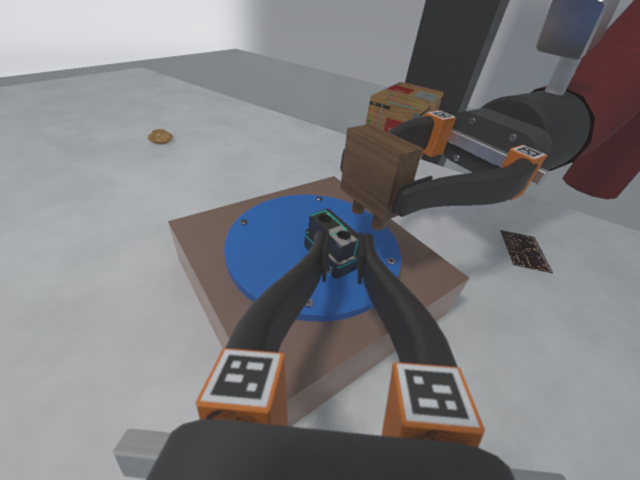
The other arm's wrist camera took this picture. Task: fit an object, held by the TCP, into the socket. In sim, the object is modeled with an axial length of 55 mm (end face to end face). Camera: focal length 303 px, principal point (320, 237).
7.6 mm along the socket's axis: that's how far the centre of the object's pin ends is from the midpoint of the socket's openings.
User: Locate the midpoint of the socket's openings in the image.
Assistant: (334, 225)
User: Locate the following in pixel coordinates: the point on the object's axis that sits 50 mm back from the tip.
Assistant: (381, 146)
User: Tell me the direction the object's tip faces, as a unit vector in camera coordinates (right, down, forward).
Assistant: [-0.06, 0.78, 0.62]
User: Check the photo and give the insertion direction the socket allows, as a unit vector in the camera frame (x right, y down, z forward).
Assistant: [-0.10, 0.76, 0.65]
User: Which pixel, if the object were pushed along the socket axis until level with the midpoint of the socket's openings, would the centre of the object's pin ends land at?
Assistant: (365, 227)
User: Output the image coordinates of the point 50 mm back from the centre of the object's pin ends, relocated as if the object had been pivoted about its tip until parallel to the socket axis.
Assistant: (385, 147)
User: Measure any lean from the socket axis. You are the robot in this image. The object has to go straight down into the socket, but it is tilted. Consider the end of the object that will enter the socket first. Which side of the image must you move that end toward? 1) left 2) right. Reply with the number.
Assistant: 1
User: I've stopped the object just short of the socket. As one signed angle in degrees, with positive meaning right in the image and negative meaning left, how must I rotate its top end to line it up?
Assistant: 2.5°
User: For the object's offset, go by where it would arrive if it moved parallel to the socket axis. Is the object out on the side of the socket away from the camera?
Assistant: Yes
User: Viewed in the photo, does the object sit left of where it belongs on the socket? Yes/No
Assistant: No
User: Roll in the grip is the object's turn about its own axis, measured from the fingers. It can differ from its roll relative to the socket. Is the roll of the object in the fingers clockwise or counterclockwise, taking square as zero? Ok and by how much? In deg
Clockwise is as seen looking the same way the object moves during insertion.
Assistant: Clockwise, 0.2°
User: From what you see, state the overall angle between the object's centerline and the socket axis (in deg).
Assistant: 3.0°
